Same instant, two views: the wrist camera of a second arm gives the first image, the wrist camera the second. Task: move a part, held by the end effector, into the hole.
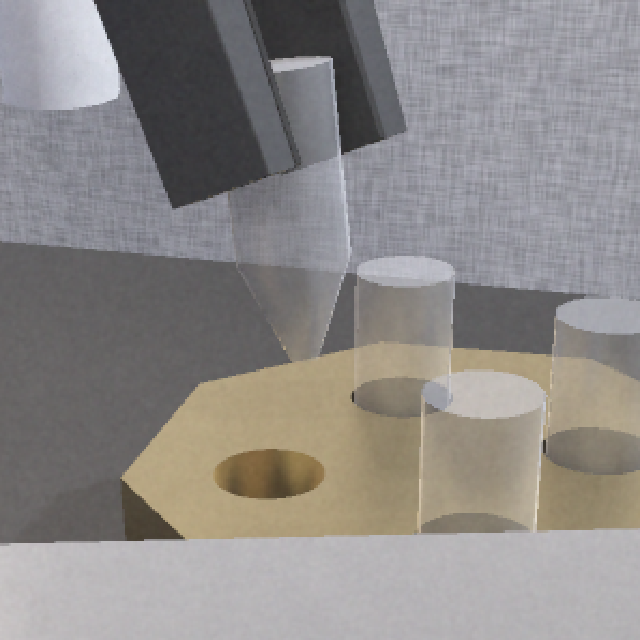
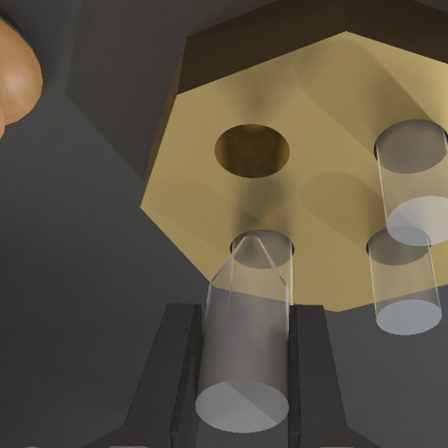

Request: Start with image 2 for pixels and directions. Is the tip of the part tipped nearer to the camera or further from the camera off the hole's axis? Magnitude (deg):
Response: 7 degrees further

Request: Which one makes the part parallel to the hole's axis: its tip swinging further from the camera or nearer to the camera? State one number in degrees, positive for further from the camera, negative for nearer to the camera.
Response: -7

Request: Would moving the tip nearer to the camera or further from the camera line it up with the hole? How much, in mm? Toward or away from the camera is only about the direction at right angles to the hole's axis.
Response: 8.6 mm nearer

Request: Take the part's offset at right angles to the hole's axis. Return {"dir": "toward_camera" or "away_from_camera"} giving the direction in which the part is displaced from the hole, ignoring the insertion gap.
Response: {"dir": "away_from_camera"}

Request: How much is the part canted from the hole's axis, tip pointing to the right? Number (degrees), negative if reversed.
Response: 1

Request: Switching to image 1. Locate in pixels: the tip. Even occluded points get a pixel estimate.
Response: [304, 358]

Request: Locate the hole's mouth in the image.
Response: [269, 473]

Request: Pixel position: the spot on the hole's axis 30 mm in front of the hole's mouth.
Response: [265, 317]

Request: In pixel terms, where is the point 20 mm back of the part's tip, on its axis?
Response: [291, 243]

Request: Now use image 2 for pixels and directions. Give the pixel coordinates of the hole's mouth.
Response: [252, 152]

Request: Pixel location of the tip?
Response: [251, 241]

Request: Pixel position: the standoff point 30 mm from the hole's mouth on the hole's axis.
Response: [248, 237]

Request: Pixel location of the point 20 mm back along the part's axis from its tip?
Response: [247, 301]

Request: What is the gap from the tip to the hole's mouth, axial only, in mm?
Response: 24.5

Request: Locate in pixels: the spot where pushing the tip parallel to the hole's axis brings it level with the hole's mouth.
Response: [253, 173]

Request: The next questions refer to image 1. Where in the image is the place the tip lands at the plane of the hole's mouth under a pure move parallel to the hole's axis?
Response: [306, 486]

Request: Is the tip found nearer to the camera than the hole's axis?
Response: Yes

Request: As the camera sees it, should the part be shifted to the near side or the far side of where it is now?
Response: the far side
